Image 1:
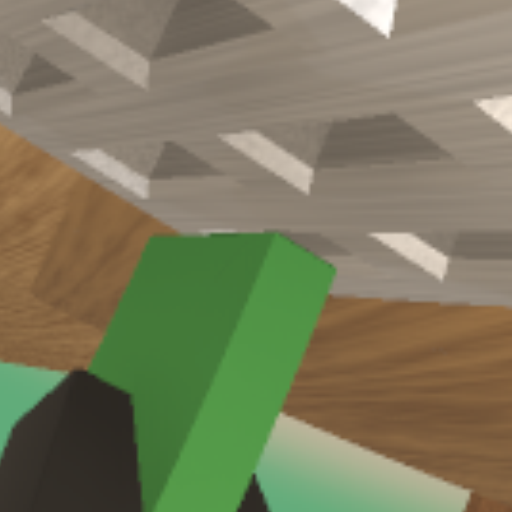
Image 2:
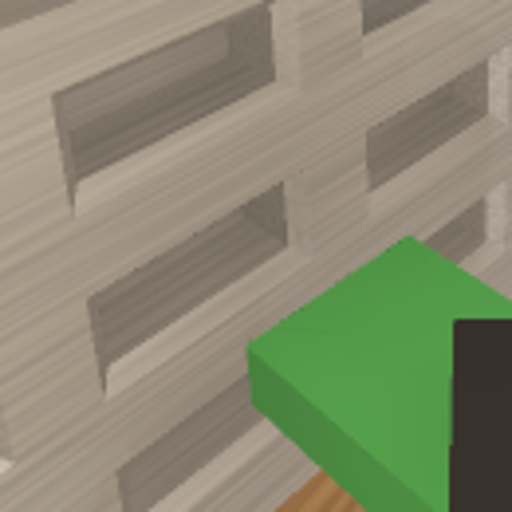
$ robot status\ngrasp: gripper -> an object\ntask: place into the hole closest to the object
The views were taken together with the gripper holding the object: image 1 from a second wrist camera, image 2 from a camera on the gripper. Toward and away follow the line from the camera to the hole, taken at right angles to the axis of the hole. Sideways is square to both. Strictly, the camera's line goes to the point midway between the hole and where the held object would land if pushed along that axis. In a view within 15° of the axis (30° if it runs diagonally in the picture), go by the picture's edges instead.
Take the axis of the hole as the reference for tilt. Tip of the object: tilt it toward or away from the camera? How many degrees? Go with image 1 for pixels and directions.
Toward, 2°

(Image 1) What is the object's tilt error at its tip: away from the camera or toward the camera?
The tip is off by 2° away from the camera.

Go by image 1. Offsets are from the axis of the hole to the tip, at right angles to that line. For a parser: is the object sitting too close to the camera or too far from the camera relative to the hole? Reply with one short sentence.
It is too far from the camera.

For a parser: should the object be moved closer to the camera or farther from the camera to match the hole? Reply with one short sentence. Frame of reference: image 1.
It should be moved closer to the camera.

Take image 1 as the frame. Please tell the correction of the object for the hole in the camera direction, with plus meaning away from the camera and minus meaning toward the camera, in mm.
-4.4 mm

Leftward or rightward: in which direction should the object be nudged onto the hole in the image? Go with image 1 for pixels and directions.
Rightward

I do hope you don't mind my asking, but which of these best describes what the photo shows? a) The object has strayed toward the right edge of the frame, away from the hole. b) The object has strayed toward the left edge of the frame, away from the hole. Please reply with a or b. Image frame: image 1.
b

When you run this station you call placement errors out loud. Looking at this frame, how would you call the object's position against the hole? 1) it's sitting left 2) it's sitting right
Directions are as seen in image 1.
1
